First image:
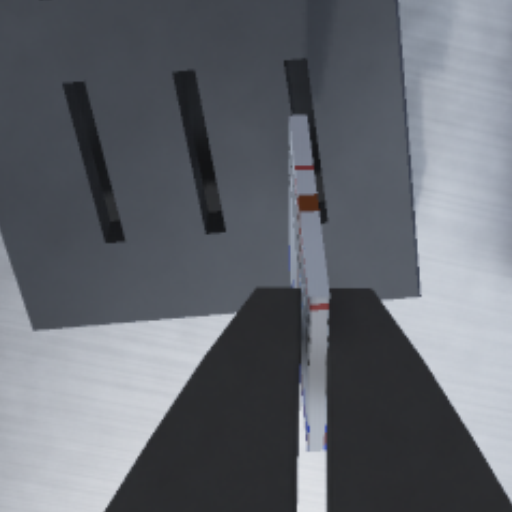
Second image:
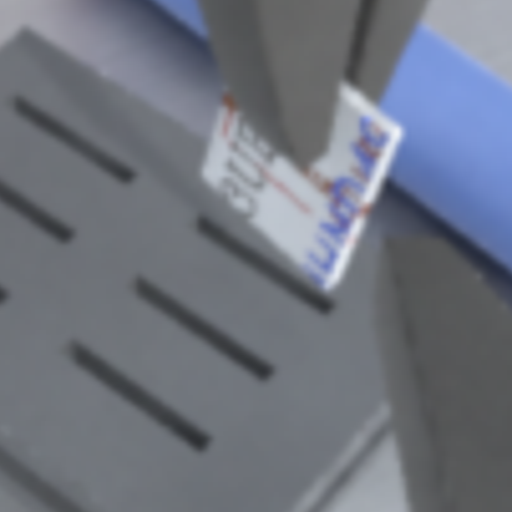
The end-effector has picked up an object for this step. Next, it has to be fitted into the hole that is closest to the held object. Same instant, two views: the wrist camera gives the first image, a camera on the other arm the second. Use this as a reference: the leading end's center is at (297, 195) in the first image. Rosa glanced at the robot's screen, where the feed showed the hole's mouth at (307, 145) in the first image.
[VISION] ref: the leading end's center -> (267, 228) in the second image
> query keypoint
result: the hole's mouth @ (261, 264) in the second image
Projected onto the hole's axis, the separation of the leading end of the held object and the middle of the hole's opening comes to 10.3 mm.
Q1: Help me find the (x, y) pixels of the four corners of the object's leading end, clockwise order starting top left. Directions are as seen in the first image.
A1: (289, 114), (306, 114), (305, 267), (289, 268)
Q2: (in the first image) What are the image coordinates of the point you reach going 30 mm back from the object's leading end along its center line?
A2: (316, 366)
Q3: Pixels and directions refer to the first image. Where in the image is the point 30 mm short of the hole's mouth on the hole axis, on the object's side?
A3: (304, 282)
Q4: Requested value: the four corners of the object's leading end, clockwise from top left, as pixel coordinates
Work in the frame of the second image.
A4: (201, 177), (212, 170), (336, 282), (326, 290)
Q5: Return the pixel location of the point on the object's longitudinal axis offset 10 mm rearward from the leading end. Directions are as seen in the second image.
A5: (283, 184)
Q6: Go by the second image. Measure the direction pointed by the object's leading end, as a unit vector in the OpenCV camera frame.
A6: [-0.12, 0.55, 0.83]
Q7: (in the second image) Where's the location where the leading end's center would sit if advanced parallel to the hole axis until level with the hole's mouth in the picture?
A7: (261, 272)
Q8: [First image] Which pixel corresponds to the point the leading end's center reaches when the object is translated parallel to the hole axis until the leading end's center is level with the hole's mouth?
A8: (299, 152)
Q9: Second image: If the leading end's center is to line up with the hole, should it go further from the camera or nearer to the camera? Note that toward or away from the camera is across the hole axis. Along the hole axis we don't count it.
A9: further
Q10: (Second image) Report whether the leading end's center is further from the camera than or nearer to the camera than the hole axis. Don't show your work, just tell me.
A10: nearer
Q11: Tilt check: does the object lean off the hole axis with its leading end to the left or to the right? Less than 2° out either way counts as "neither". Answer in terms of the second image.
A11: left
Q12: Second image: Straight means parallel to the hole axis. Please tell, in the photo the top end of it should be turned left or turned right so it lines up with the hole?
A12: left
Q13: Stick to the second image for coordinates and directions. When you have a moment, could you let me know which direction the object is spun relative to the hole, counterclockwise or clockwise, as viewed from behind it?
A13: Clockwise
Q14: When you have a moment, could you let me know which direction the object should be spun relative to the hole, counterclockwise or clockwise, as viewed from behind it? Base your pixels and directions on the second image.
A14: Counterclockwise
